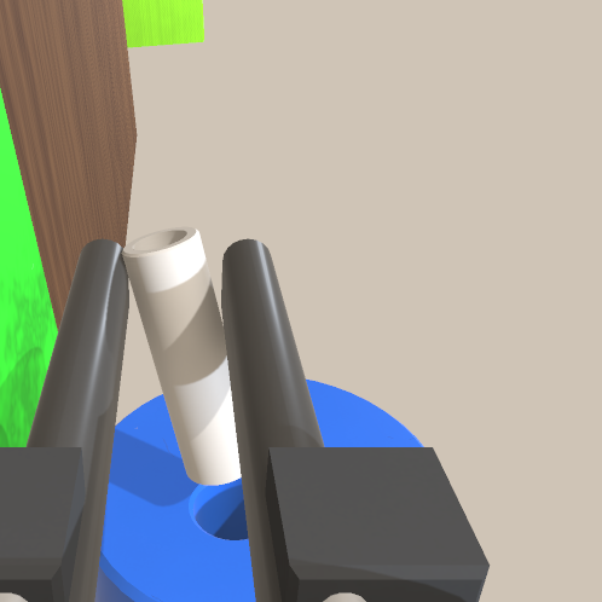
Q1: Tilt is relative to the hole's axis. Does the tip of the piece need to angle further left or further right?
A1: Further left

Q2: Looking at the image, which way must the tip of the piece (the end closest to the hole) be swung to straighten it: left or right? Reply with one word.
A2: left

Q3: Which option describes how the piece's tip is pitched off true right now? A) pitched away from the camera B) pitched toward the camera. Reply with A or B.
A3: B

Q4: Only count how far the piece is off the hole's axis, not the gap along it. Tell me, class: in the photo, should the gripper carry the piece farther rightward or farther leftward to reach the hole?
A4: It should carry it farther rightward.

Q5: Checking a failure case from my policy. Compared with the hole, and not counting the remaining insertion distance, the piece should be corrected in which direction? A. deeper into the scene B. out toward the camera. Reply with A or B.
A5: A
